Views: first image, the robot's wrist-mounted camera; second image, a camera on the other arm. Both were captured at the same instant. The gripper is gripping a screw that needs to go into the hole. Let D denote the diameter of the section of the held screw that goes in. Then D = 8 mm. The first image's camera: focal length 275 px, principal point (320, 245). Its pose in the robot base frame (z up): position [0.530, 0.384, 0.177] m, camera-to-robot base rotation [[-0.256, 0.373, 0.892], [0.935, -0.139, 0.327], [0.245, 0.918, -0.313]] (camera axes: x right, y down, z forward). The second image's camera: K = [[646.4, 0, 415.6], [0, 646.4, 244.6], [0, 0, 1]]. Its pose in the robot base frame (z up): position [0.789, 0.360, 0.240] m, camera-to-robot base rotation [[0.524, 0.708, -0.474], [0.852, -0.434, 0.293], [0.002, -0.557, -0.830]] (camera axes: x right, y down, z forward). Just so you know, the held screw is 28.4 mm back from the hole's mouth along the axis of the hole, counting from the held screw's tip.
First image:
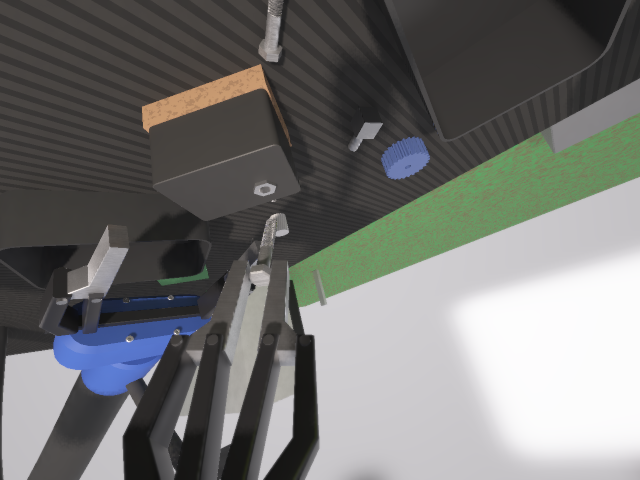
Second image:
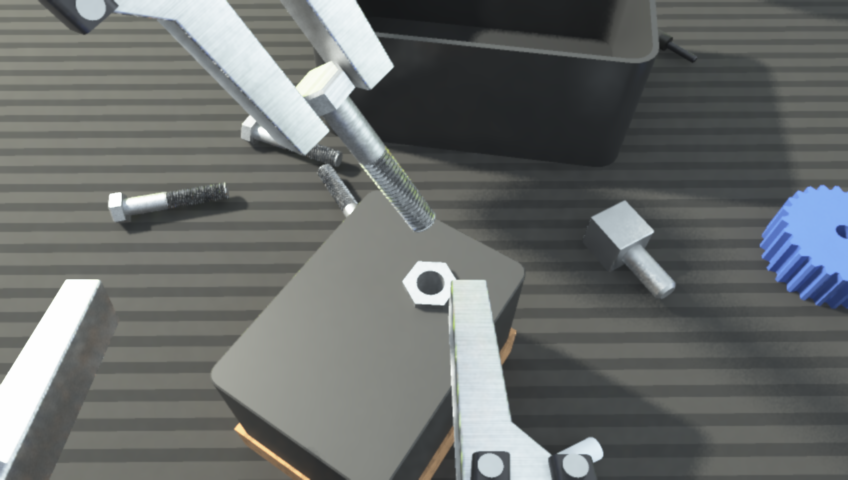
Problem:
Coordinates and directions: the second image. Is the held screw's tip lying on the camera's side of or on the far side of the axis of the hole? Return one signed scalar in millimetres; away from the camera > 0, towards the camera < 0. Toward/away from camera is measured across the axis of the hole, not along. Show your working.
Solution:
The second image: tip at (423, 222), hole at (430, 282)
The first image: tip at (272, 222), hole at (265, 189)
Let g be the gap along the axis, d the offset away from the second image's camera, and s the offset to the right in the second image
s ≈ -2.6 mm
In the second image it looks 16.6 mm out along the axis: 0.51 g + 0.86 d + 0.01 s = 16.6
In the first image it looks 22.2 mm out along the axis: 0.85 g - 0.38 d + 0.37 s = 22.2
Solving: g = 28.4 mm, d = 2.5 mm
So: 2.5
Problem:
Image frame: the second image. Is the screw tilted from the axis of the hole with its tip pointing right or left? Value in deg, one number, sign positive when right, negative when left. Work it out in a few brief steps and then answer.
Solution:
Tip at (423, 222)
50 mm back along its center line: (317, 82)
If it were straight, that would be at (426, 83)
The difference has a component of 113.2 px left
At about 4.54 px/mm, that's 113.2 / 4.54 = 24.9 mm
Its tail end leans asin(24.9 / 50) = 30° that way, so its tip points right
So: 30
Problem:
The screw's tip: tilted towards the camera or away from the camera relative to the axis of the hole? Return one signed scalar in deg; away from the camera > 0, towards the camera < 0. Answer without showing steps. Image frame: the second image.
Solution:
-10
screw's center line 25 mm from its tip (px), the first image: (266, 247)
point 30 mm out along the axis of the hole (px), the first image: (272, 226)
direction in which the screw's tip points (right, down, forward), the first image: [0.00, -0.68, 0.73]
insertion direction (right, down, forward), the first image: [-0.25, -0.92, 0.31]
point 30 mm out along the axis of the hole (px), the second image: (432, 226)
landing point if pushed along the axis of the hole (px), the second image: (422, 275)
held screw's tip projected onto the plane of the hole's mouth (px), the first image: (264, 187)
